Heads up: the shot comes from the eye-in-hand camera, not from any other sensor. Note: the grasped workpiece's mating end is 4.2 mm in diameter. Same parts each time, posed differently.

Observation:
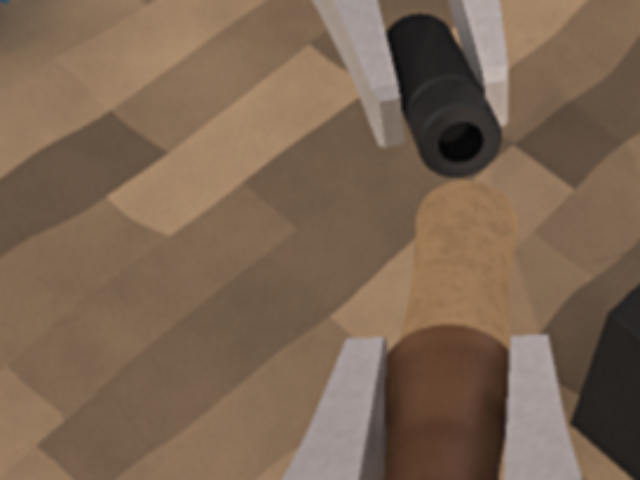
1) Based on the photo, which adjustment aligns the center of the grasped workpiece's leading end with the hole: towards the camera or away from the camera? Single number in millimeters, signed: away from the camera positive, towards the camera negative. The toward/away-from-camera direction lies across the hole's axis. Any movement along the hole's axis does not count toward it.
1.7
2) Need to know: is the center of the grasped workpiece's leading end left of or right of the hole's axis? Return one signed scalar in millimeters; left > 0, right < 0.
1.4
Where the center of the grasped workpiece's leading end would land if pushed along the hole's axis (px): (443, 135)
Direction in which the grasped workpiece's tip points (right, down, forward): [-0.02, -0.58, 0.82]

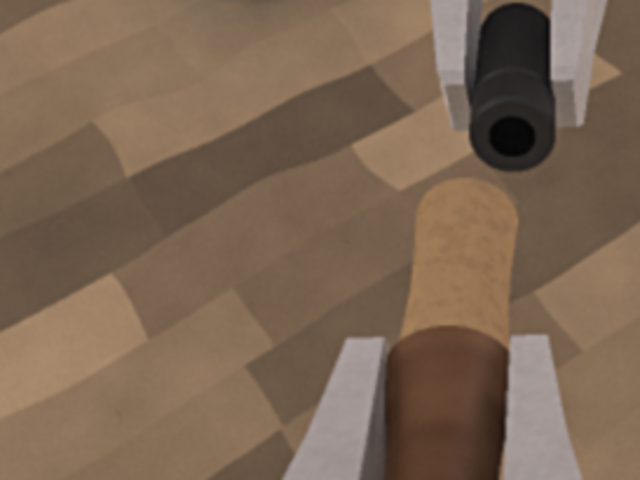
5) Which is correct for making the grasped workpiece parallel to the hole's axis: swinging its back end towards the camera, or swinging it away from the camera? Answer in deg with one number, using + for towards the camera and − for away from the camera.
1
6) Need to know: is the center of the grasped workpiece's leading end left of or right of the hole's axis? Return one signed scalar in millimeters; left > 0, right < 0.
3.7
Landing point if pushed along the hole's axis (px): (475, 136)
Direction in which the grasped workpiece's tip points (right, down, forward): [-0.02, -0.59, 0.81]

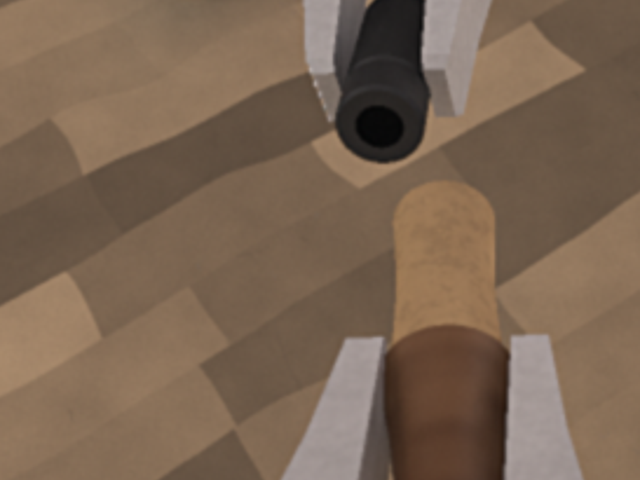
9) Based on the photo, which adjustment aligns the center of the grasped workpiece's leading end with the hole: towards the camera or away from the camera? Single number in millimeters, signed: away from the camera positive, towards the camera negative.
-1.4
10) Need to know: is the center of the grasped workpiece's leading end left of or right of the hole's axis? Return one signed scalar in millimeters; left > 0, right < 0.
-7.1
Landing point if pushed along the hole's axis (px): (449, 152)
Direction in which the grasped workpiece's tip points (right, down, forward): [-0.10, -0.58, 0.81]

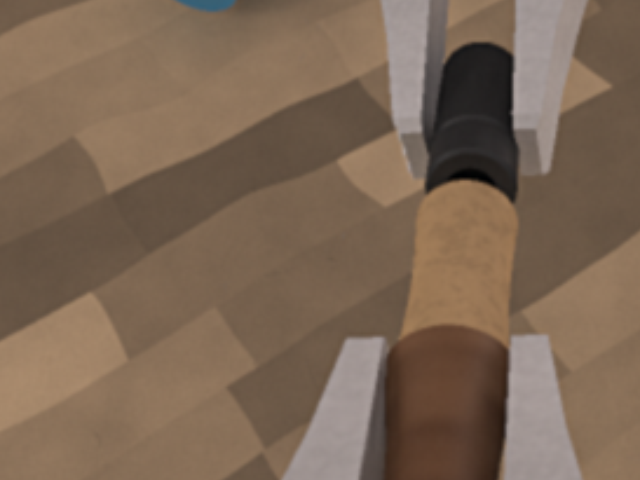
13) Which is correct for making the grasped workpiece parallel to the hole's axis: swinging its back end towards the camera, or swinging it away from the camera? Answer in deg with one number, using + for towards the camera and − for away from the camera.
0
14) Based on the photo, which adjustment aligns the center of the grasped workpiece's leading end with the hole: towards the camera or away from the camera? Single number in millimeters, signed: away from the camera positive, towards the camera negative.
0.1
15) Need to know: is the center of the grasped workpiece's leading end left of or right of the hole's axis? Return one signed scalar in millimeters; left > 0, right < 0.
0.0
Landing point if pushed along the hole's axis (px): (470, 188)
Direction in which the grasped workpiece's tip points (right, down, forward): [-0.02, -0.58, 0.82]

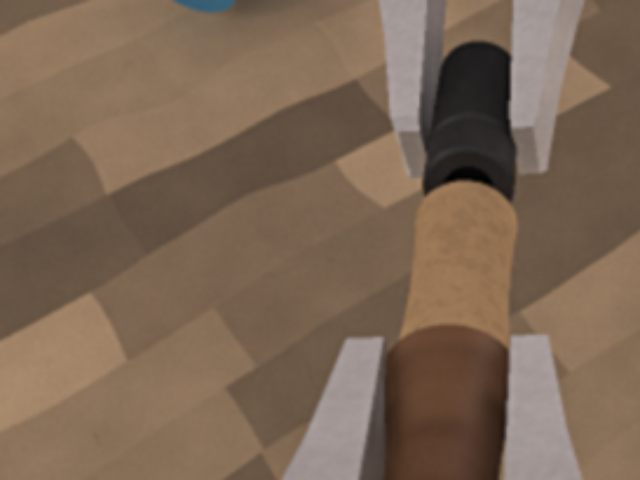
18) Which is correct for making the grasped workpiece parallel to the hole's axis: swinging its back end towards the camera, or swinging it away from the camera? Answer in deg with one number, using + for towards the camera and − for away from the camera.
0
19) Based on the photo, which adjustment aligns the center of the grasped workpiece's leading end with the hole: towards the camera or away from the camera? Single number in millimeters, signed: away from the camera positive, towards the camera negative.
0.1
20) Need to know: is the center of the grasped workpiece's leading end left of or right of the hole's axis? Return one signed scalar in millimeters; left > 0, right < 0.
-0.1
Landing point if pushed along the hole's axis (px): (470, 187)
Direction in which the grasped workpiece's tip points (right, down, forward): [-0.02, -0.57, 0.82]
